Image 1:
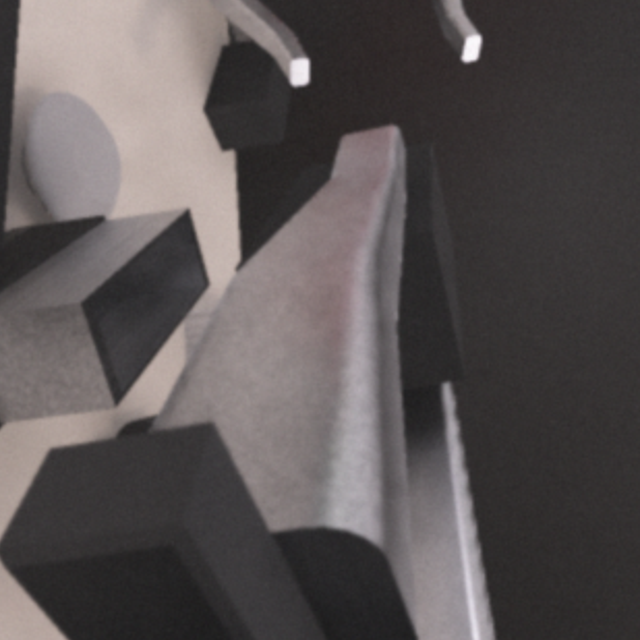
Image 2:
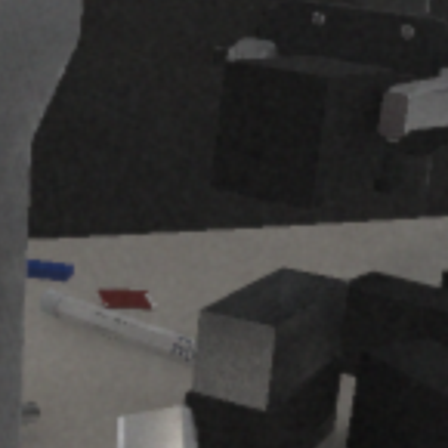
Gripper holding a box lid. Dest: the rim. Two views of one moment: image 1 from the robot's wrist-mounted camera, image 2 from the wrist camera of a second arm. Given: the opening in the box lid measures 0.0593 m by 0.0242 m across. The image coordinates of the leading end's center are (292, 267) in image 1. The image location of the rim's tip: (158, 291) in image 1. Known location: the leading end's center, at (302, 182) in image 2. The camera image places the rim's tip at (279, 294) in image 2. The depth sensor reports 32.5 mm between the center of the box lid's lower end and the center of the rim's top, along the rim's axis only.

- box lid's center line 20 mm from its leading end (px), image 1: (382, 250)
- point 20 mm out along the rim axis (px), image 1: (243, 279)
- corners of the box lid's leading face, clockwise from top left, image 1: (302, 167), (329, 267), (279, 410), (233, 267)
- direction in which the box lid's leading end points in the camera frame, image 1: [-0.97, 0.19, 0.11]
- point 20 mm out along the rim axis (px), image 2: (286, 226)
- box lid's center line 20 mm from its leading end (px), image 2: (312, 112)
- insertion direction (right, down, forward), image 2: [-0.06, 0.98, 0.19]
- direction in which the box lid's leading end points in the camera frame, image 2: [-0.10, 0.97, 0.21]
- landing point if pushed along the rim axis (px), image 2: (290, 293)
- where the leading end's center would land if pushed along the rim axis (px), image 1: (150, 288)
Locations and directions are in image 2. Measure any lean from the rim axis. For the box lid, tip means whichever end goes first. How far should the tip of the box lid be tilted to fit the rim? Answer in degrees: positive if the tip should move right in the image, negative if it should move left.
+3°
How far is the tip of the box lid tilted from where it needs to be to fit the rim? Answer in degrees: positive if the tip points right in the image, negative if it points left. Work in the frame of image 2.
-3°
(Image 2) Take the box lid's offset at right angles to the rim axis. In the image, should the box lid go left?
Yes
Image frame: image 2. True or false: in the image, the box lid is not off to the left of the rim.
True
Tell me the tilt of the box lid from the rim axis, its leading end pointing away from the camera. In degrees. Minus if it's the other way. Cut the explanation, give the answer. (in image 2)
1
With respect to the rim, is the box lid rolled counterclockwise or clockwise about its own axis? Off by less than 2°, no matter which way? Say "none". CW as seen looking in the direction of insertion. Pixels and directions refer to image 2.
none
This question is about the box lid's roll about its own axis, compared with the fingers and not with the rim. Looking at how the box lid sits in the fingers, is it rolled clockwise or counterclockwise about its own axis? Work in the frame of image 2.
clockwise
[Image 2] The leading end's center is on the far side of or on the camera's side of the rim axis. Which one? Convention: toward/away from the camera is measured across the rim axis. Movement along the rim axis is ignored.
far side
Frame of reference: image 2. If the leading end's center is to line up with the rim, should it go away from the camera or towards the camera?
towards
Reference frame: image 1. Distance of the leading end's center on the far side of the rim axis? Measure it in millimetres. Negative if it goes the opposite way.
-3.6
